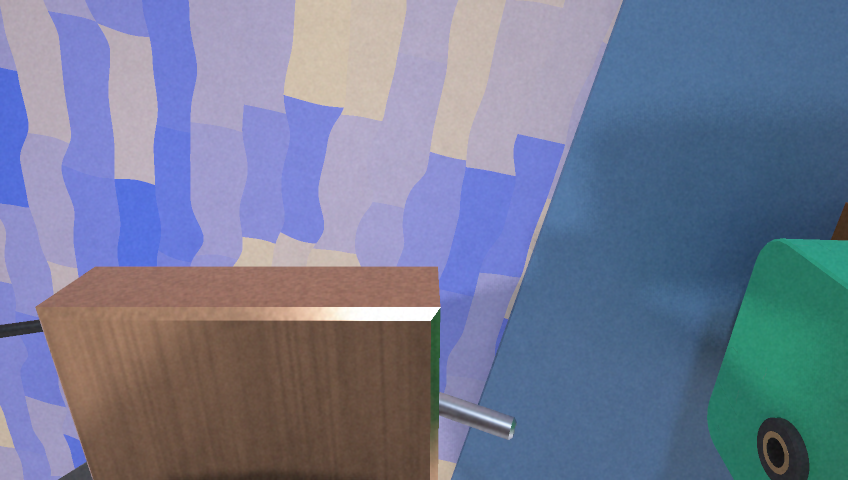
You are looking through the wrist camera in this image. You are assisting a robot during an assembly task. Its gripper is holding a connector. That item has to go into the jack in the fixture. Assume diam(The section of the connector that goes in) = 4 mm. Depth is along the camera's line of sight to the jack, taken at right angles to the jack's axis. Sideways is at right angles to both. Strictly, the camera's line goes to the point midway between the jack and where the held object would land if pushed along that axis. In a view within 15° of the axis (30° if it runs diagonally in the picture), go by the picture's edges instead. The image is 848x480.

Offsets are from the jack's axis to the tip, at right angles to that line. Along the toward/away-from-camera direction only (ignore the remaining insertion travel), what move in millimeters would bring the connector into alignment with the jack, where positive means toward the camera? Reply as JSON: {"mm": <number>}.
{"mm": 2.0}
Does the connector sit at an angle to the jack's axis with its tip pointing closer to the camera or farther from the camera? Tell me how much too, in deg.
11 deg closer
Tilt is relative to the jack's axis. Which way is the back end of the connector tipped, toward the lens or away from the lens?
Away from the lens
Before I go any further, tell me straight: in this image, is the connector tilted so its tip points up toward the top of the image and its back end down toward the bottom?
No
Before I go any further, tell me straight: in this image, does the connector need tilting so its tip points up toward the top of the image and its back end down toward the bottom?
Yes
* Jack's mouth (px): (775,452)
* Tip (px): (514,429)
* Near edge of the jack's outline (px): (784,453)
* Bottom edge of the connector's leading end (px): (512,437)
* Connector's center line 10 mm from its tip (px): (460,410)
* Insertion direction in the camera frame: [1.00, 0.03, -0.06]
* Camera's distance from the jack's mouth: 10.5 cm
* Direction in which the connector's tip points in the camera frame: [0.92, 0.21, -0.32]
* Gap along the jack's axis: 42.2 mm
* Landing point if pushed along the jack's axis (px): (766,443)
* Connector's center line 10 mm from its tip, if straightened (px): (457,426)
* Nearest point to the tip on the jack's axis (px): (516,437)
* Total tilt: 19 deg
